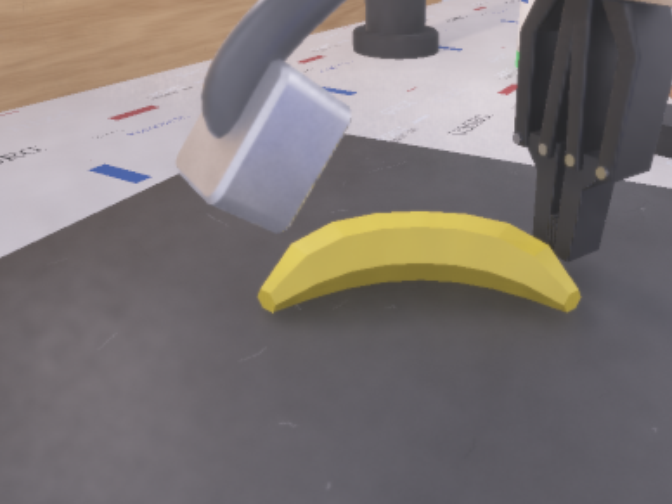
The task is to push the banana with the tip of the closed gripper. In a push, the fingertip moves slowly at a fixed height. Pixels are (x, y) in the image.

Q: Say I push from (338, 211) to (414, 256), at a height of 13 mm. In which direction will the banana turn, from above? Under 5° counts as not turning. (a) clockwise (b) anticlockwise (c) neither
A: b
